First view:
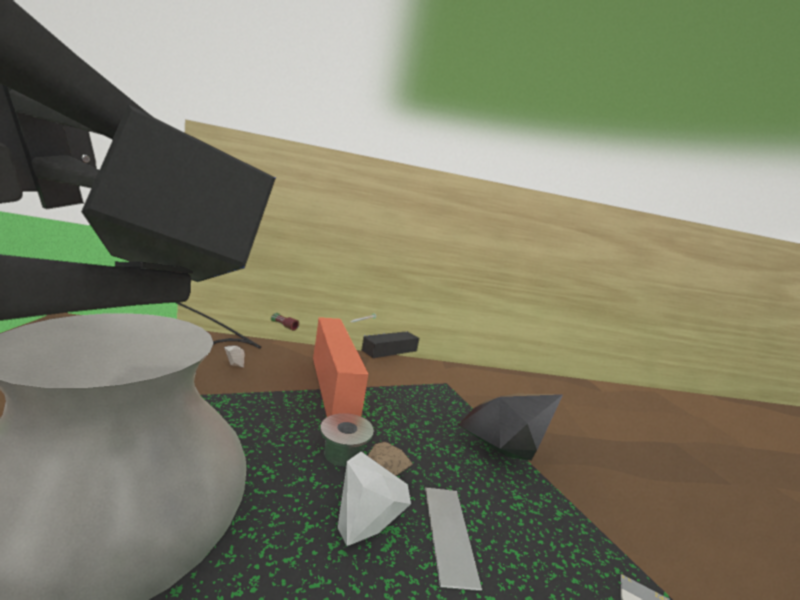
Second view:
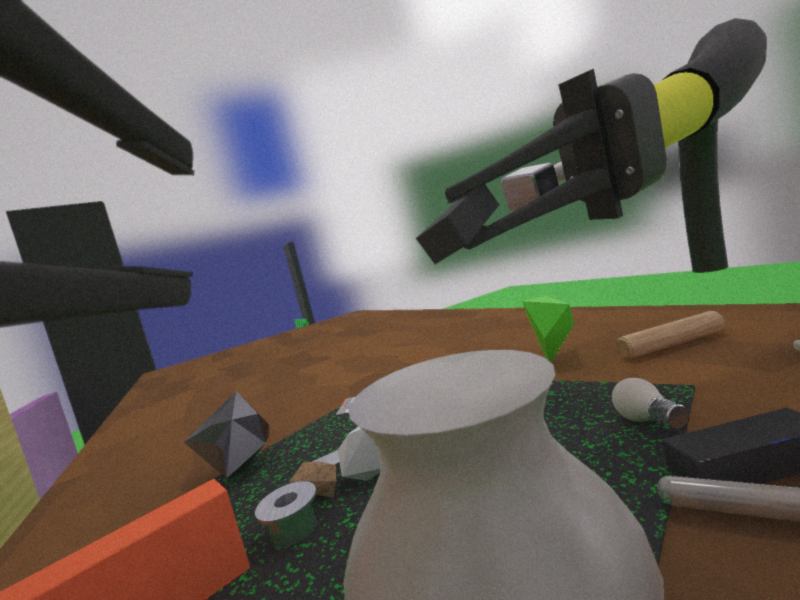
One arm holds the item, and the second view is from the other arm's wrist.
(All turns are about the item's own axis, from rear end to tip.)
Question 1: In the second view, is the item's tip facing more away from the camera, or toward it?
toward
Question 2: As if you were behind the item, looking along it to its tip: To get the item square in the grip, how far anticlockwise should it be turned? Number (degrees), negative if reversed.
17
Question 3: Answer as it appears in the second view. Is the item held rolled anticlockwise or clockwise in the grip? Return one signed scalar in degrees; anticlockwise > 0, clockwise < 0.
17
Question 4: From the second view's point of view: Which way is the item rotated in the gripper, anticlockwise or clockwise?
anticlockwise
